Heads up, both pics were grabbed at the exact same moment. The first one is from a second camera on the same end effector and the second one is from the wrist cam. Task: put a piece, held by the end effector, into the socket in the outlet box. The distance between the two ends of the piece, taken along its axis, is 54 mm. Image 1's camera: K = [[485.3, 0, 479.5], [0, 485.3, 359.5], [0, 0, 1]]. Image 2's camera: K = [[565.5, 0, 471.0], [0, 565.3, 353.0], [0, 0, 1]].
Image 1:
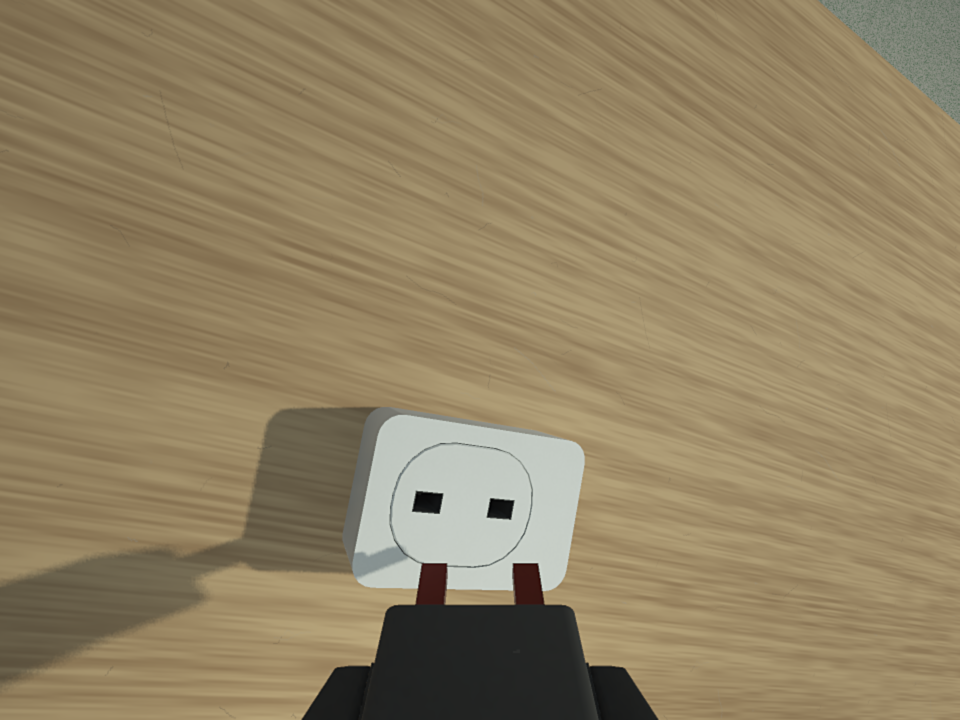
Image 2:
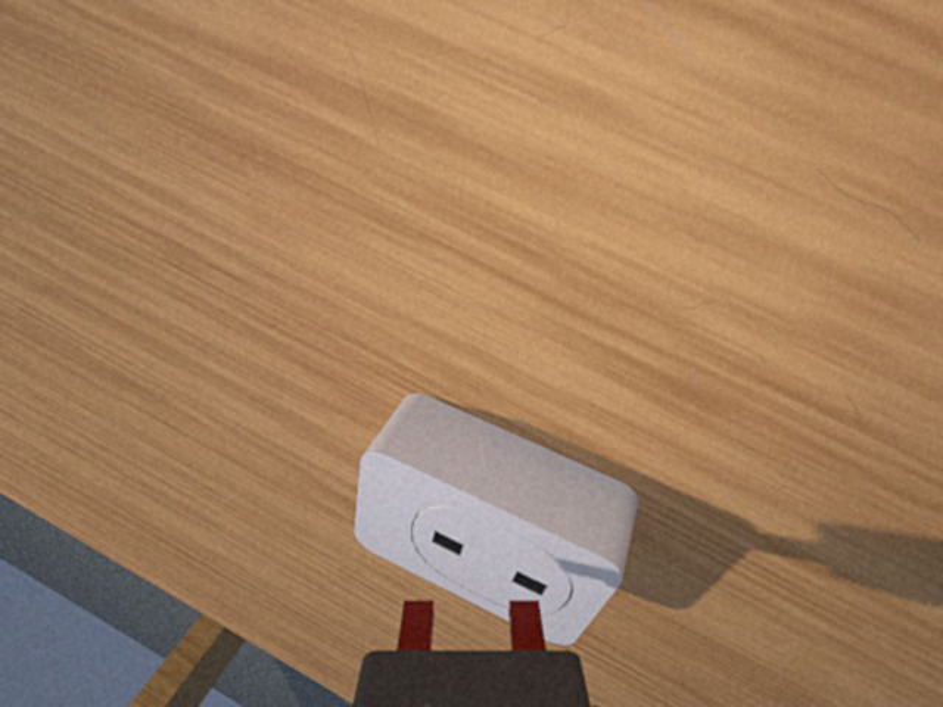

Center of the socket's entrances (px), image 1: [465, 505]
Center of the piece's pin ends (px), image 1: [480, 568]
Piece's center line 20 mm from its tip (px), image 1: [480, 639]
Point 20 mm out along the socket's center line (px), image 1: [494, 529]
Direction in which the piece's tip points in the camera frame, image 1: [0.00, -0.33, 0.94]
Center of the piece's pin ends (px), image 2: [471, 605]
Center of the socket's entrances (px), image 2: [487, 563]
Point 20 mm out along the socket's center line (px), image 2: [455, 639]
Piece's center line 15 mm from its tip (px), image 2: [471, 666]
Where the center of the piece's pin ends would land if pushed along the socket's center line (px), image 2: [498, 542]
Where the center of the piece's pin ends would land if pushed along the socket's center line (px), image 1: [457, 543]
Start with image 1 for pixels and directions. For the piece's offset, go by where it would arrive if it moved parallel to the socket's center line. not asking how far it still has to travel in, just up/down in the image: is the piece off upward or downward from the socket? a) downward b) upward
a
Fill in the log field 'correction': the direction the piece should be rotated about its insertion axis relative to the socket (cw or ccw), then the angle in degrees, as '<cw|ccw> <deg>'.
cw 15
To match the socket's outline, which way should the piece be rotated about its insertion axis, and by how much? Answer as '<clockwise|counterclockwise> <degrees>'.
clockwise 15
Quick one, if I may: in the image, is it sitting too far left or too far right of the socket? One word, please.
left
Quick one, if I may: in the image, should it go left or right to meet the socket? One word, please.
right
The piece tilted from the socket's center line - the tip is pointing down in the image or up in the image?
Up
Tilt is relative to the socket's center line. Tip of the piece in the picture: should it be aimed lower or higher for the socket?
lower
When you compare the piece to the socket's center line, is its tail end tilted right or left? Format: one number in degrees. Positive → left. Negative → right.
21
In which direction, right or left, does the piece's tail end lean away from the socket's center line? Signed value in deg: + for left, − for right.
21
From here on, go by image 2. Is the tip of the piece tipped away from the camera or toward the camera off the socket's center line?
Away
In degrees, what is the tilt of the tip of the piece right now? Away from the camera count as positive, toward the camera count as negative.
+24°
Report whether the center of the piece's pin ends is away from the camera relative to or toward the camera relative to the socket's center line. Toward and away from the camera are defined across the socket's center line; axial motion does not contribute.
Toward
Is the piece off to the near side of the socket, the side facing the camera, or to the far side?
near
